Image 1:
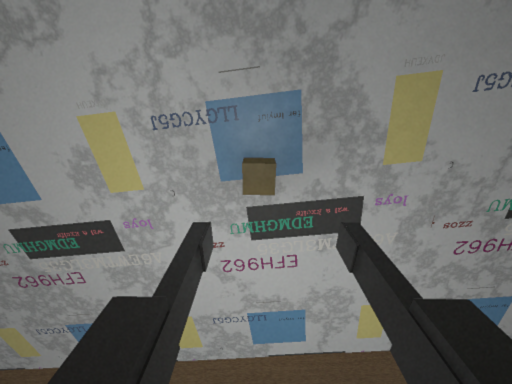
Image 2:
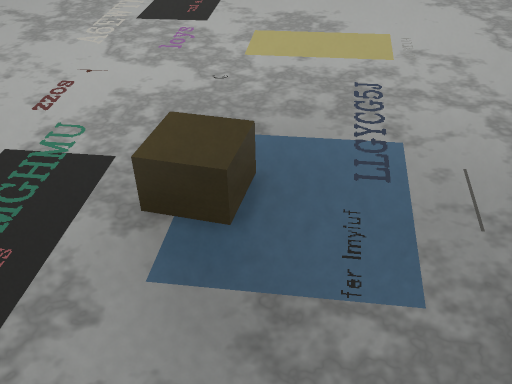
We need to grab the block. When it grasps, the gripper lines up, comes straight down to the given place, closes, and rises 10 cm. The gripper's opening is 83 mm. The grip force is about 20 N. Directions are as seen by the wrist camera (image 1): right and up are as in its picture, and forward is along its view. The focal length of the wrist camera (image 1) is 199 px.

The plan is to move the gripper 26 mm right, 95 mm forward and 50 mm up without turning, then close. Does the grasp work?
No.
